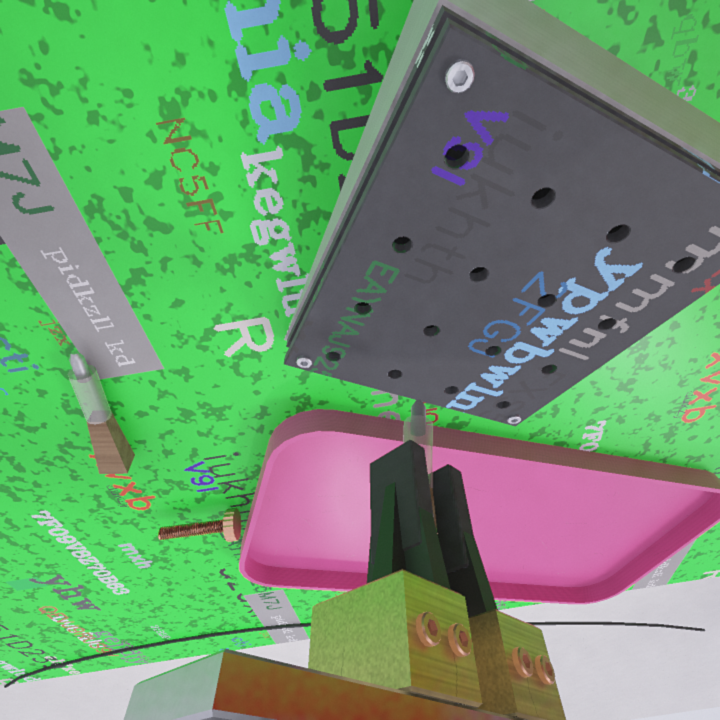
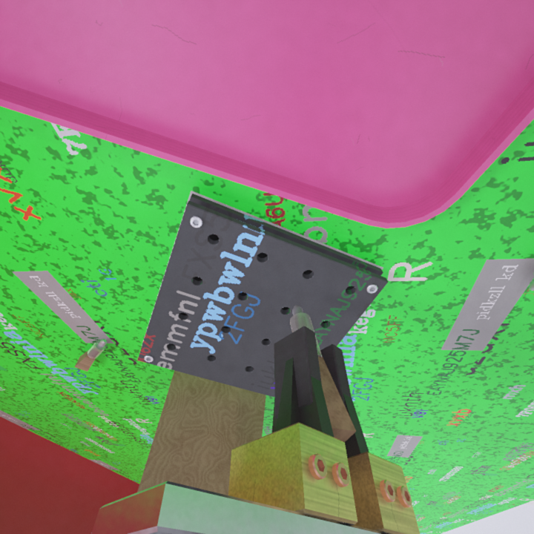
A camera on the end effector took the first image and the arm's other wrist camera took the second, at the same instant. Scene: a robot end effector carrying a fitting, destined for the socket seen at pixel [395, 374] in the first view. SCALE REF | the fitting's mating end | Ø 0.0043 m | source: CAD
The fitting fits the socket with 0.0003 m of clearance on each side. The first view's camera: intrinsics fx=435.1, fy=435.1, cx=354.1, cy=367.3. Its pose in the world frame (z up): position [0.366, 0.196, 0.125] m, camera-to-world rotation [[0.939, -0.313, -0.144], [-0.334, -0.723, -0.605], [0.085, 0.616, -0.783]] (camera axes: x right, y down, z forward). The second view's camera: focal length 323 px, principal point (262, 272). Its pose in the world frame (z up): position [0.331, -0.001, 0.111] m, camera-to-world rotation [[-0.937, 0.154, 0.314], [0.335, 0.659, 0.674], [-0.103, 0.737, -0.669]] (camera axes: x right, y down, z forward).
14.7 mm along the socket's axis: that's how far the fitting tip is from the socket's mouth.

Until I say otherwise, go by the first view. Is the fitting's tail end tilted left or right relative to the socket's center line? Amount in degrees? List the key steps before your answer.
Tip at (418, 401)
10 mm back along its center line: (418, 429)
If it were straight, that would be at (421, 430)
The difference has a component of 3.3 px left
At about 3.54 px/mm, that's 3.3 / 3.54 = 0.9 mm
Its tail end leans asin(0.9 / 10) = 5° that way, so its tip points right
Answer: Left, 5°
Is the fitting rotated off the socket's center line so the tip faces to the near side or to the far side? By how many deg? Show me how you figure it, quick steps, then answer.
Tip at (418, 401)
10 mm back along its center line: (418, 429)
If it were straight, that would be at (421, 430)
The difference has a component of 0.9 px to the near side
At about 1.76 px/mm, that's 0.9 / 1.76 = 0.5 mm
Its tail end leans asin(0.5 / 10) = 3° that way, so its tip points to the far side
Answer: Far side, 3°
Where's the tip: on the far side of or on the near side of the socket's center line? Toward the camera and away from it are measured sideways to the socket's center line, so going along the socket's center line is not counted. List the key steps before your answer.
The first view: tip at (418, 401), socket at (395, 374)
The second view: tip at (296, 306), socket at (308, 274)
Let g be the gap along the axis, d the offset away from the first view's camera, and s the offset to the right in the first view
s ≈ 6.8 mm
In the first view it looks 8.4 mm out along the axis: 0.8 g + 0.6 d - 0.02 s = 8.4
In the second view it looks 12.2 mm out along the axis: 0.58 g - 0.81 d - 0.09 s = 12.2
Solving: g = 14.7 mm, d = -5.3 mm
Answer: Near side
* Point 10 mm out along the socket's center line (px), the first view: (396, 399)
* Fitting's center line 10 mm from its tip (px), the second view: (301, 324)
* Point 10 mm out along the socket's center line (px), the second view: (310, 288)
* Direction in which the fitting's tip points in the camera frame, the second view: [-0.10, -0.59, 0.80]
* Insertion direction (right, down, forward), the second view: [0.00, -0.56, 0.83]
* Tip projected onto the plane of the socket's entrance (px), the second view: (293, 285)
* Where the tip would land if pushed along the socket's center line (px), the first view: (415, 363)
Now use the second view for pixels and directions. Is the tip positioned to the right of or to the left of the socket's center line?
Left
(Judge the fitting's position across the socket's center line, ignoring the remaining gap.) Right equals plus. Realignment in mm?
7.2 mm
